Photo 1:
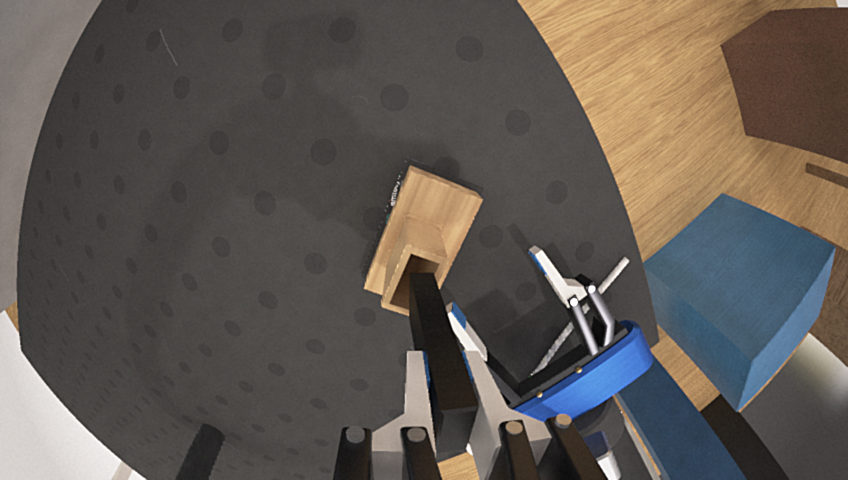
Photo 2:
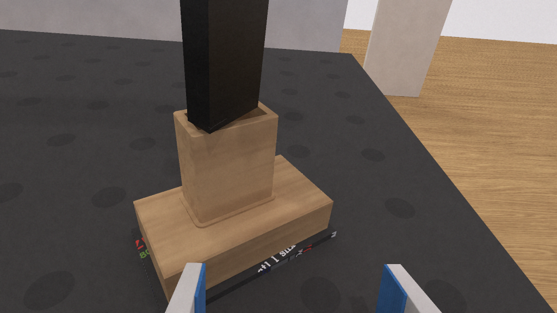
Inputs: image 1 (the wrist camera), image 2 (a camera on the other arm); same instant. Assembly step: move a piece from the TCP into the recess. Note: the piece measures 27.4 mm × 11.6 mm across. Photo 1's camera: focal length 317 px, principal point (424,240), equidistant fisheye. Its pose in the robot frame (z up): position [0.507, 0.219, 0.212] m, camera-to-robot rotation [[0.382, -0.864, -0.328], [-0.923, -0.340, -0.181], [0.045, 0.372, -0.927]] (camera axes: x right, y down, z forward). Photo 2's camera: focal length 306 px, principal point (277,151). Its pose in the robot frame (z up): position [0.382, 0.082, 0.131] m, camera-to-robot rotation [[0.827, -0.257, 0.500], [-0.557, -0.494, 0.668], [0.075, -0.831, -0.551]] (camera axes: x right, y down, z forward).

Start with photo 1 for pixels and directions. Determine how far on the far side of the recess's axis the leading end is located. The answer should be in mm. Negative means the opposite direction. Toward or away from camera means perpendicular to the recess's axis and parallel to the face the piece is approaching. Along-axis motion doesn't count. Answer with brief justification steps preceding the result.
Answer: Photo 1: leading end at (420,294), recess at (413,284)
Photo 2: leading end at (224,115), recess at (226,113)
Let g be the gap along the axis, d the offset away from photo 1's camera, and s the offset to the right in photo 1
s ≈ 3.1 mm
In photo 1 it looks 5.4 mm out along the axis: 0.5 g + 0.87 d - 0.02 s = 5.4
In photo 2 it looks -0.7 mm out along the axis: 0.89 g - 0.35 d - 0.29 s = -0.7
Solving: g = 2.2 mm, d = 5.0 mm
=> 5.0
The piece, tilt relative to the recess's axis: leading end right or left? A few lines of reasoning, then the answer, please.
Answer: Leading end at (420,294)
50 mm back along its center line: (438,367)
If it were straight, that would be at (425,363)
The difference has a component of 13.4 px right
At about 2.64 px/mm, that's 13.4 / 2.64 = 5.1 mm
Its tail end leans asin(5.1 / 50) = 6° that way, so its leading end points left
=> left
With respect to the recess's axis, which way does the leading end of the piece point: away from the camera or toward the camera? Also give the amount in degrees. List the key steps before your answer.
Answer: If it were straight, the piece would be seen about 32° from end-on
It's seen about 36° from end-on
Its tail end leans 36 - 32 = 4° away from the camera, so its leading end points toward the camera
=> toward, 4°
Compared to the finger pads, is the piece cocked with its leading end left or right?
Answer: left
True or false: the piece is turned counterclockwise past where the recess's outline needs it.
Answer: True
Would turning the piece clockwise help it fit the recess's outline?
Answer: Yes.
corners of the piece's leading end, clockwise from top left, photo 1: (411,273), (431,273), (428,314), (410,315)
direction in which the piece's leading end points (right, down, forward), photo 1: [-0.15, -0.42, 0.90]
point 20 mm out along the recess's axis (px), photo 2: (226,66)
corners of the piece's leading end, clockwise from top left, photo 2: (191,123), (237,100), (254,109), (209,134)
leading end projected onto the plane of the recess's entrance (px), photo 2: (224,120)
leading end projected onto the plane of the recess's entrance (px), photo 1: (420,292)
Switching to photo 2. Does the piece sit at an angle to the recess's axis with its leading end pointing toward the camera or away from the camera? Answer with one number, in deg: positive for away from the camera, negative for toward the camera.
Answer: 6
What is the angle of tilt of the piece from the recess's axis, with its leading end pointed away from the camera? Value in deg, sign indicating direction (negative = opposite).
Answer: 6
